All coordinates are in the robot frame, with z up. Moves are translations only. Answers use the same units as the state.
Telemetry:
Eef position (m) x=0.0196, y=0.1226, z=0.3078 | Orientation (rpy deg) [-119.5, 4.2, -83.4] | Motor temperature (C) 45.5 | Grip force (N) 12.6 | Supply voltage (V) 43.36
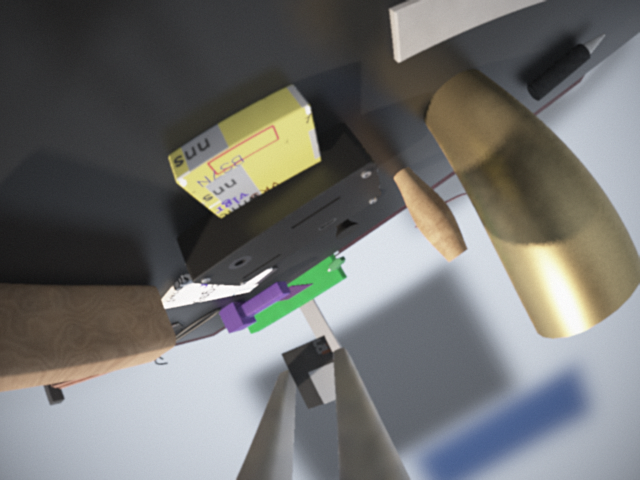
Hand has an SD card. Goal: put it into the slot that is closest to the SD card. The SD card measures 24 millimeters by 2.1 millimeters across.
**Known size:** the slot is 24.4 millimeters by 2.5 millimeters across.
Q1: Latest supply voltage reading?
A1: 43.36 V

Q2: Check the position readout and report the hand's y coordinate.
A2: 0.1226 m
